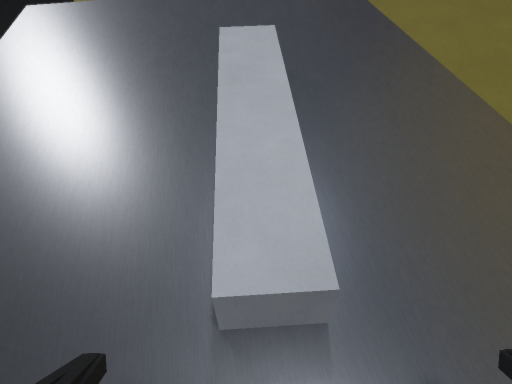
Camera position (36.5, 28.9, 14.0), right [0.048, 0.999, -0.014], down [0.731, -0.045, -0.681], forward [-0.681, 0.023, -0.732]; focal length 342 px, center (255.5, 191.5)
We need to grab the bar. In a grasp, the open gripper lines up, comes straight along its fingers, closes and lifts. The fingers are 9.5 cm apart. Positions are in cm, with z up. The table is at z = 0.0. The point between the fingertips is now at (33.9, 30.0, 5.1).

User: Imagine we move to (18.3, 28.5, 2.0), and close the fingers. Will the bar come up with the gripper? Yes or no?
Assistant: Yes

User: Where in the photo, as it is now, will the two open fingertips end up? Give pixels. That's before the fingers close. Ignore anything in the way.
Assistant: (160, 110) and (314, 108)
